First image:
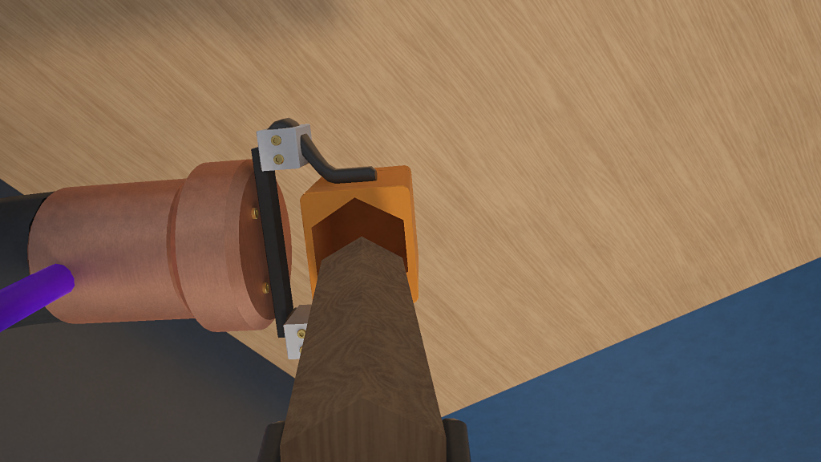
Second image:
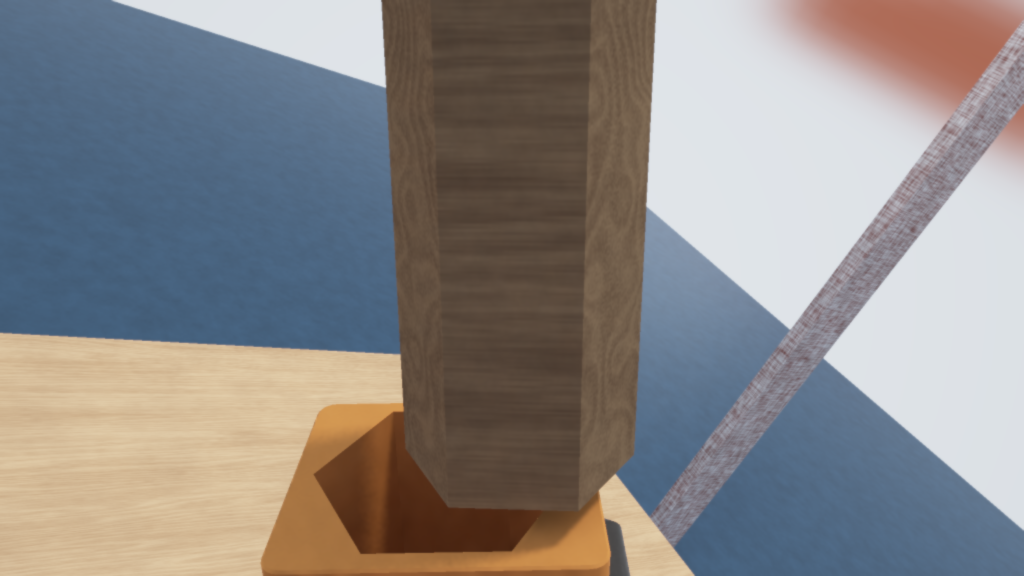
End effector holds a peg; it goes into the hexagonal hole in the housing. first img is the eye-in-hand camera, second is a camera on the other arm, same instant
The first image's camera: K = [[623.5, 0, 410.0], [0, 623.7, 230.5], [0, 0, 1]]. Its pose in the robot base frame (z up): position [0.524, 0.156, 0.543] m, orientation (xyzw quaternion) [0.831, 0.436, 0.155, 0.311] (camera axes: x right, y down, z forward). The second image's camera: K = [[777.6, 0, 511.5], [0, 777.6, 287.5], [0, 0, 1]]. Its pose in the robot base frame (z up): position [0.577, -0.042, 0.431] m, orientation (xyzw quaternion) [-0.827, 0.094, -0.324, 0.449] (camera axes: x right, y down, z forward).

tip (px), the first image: (362, 281)
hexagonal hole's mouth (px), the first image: (360, 249)
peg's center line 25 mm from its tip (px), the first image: (363, 301)
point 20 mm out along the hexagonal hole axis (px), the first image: (355, 262)
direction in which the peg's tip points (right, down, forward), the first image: [-0.08, -0.22, 0.97]
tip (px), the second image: (518, 451)
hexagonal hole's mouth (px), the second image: (444, 472)
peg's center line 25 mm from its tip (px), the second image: (518, 312)
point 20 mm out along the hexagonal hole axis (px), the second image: (439, 369)
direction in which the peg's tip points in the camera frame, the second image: [0.01, 0.95, 0.31]
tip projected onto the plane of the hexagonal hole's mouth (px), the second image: (518, 470)
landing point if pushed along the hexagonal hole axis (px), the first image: (363, 278)
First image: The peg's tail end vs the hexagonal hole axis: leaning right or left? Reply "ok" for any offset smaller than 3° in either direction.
right
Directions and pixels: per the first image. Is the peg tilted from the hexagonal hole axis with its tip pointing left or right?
left
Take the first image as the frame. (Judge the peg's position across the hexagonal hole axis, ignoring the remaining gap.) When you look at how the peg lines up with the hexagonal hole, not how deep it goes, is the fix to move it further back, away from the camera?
No
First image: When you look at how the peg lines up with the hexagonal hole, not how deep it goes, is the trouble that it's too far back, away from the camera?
Yes
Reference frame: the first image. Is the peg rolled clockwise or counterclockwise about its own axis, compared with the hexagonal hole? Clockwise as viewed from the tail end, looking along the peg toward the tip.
clockwise
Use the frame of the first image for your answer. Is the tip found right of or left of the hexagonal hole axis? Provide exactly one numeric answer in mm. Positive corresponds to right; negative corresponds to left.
5
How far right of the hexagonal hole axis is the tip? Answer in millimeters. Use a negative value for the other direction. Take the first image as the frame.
5
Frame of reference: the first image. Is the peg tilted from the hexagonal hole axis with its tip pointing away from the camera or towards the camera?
away
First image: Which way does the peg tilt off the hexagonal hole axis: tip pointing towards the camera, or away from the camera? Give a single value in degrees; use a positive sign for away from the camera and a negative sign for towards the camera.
2
